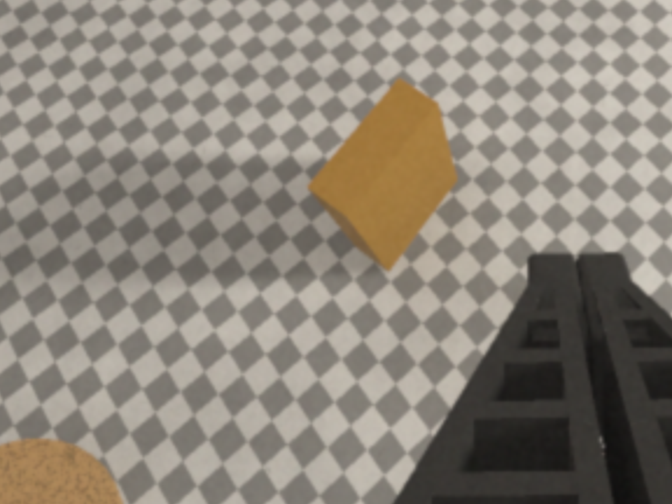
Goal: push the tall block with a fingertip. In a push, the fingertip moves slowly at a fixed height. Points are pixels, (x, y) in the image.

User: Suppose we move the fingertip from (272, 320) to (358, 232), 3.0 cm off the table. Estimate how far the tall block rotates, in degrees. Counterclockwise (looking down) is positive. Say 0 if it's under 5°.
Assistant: 0
